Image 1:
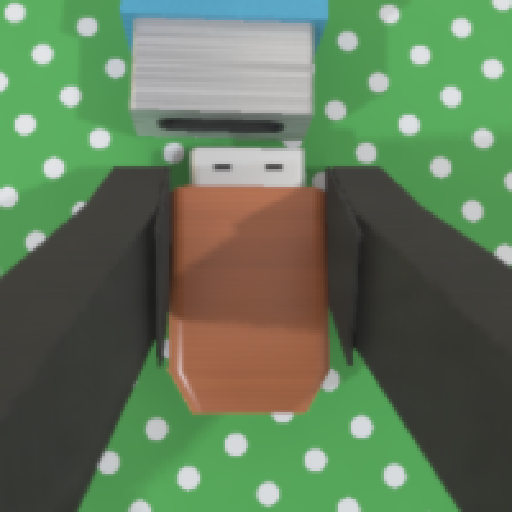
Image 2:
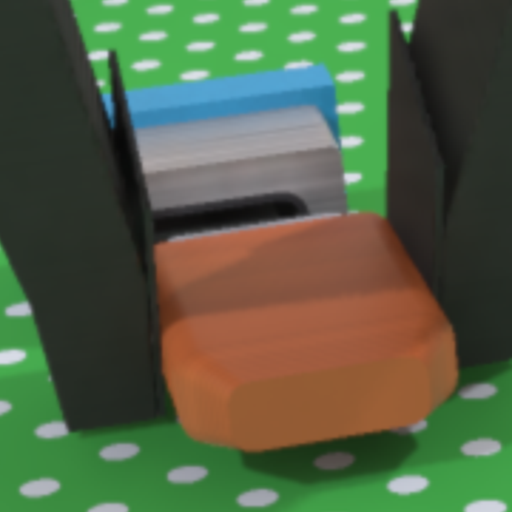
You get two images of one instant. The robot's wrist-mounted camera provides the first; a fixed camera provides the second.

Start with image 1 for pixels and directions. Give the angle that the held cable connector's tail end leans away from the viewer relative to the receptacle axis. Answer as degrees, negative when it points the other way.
1
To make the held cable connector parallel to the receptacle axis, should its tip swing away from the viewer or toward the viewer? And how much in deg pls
1° away
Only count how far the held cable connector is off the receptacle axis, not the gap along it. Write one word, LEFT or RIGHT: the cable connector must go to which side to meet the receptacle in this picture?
LEFT
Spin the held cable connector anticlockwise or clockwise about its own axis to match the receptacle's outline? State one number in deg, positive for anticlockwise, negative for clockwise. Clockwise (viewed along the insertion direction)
0
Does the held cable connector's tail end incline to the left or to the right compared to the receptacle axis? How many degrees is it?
2° right
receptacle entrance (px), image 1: (220, 125)
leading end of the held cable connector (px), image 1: (247, 151)
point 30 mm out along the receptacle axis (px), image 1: (215, 318)
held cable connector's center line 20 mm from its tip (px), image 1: (248, 279)
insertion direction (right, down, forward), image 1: [0.02, -0.98, 0.18]
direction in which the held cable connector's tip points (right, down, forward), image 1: [0.00, -0.99, 0.17]
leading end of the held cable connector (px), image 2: (256, 247)
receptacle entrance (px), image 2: (206, 237)
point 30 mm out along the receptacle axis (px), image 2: (245, 347)
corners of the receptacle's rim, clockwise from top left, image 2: (106, 224), (298, 197), (304, 249), (114, 277)
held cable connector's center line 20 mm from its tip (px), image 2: (291, 321)
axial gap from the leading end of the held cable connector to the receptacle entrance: 3.9 mm
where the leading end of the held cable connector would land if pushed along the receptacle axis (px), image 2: (251, 234)
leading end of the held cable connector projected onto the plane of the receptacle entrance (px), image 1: (248, 127)
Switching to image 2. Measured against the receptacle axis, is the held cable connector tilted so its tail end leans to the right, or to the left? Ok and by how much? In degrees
1° right
